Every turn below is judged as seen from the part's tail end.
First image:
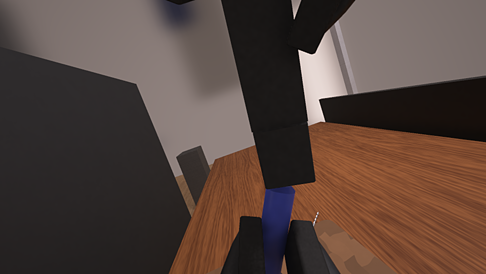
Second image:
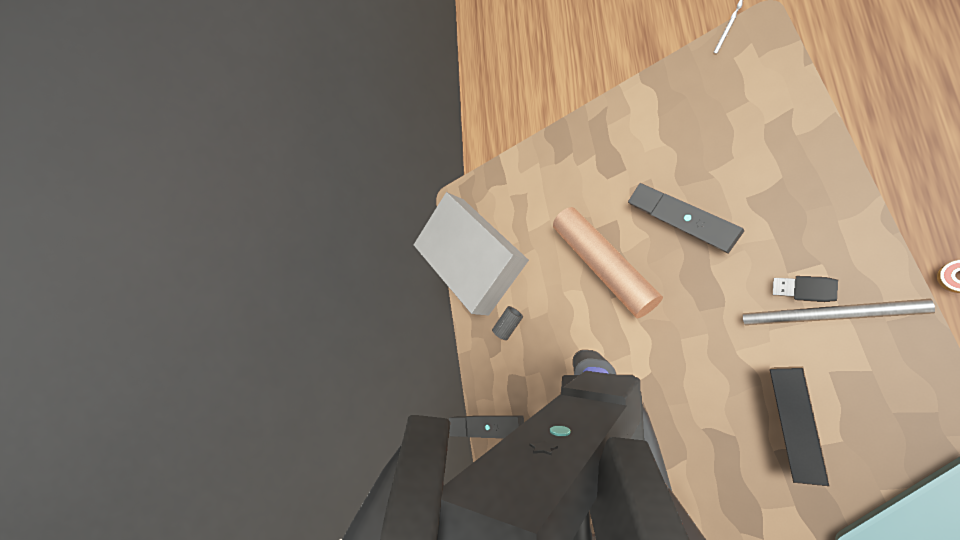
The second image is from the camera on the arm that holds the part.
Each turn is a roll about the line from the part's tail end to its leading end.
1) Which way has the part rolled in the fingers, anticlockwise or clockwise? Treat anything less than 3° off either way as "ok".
anticlockwise

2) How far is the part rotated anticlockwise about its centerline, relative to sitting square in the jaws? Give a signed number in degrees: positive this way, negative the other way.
9
